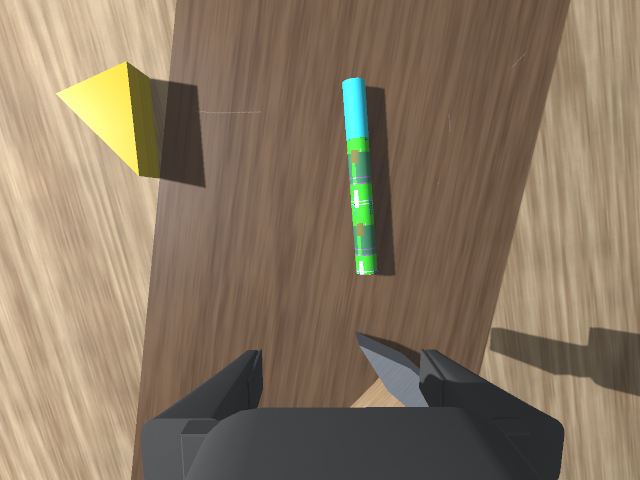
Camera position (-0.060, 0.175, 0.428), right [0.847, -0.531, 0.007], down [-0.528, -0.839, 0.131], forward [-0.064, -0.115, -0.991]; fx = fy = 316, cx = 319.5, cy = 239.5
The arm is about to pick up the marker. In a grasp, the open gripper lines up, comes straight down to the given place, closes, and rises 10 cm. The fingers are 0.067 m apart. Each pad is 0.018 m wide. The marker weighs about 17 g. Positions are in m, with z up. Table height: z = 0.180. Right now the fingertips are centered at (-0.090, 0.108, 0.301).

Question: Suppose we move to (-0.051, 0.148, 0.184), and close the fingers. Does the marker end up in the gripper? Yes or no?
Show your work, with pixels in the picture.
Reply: Open fingertips: (302, 221) and (389, 221)
Their height above the table: 0.004 m
Way in: clear.
The fingers overlap it by 0.012 m from their tips.
Width at the pads: 0.017 m
Once gripped, the pads press on it head-on.
Weight: about 17 g
Center of mass: (360, 180), 0.031 m horizontally from the middle of where it's gripped
The pads can hold that.
Answer: Yes

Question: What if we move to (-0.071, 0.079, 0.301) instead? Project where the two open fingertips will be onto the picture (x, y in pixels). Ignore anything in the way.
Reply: (338, 401) and (492, 400)

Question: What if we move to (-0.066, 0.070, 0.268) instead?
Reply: (350, 370) and (474, 369)
